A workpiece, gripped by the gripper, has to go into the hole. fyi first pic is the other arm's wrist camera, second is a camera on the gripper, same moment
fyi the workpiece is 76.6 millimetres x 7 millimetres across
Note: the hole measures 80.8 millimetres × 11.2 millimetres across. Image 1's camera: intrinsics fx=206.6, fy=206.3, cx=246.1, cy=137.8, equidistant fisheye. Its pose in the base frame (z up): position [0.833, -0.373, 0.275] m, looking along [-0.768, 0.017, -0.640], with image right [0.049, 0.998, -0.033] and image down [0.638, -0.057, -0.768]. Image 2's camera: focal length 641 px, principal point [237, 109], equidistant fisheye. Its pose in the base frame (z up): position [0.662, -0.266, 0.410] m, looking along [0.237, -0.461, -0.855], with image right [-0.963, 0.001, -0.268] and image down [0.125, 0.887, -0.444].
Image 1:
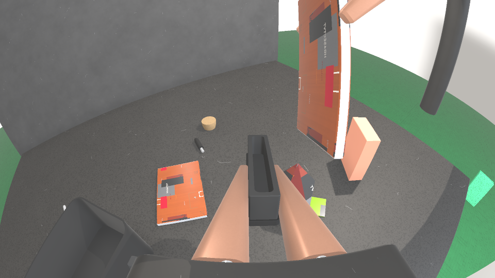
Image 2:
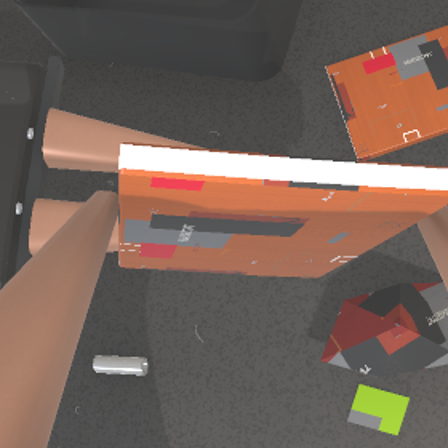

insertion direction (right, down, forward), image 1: [0.00, 0.91, 0.40]
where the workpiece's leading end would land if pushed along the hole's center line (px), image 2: [222, 273]
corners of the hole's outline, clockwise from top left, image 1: [251, 136], [263, 136], [274, 191], [254, 192]
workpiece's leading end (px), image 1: [314, 140]
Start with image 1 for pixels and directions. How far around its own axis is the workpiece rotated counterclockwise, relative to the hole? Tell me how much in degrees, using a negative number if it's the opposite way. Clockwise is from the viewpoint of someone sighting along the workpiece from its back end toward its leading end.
1.1
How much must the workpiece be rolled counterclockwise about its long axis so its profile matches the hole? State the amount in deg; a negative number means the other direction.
-1.1
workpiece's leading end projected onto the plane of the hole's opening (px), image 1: [311, 162]
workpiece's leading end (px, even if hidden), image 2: [221, 265]
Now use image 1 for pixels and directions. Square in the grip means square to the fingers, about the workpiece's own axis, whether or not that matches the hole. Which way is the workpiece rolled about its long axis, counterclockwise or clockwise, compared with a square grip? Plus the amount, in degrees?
clockwise, 0.1°
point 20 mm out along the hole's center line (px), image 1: [261, 132]
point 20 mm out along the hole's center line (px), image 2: [245, 171]
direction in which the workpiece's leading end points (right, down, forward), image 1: [-0.01, 0.97, 0.24]
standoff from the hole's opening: 18 mm
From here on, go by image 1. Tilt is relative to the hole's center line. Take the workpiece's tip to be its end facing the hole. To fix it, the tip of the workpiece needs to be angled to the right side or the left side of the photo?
It needs to be angled to the left side.
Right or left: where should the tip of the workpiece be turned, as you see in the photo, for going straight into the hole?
left
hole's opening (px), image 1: [260, 157]
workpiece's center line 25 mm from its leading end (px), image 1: [317, 104]
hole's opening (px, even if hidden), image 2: [244, 187]
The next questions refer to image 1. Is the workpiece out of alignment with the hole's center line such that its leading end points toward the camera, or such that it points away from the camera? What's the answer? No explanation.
toward
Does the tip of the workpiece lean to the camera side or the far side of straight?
It leans to the camera side, by 9.7°.
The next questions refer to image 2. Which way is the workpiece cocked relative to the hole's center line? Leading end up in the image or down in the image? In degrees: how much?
up, 0.9°
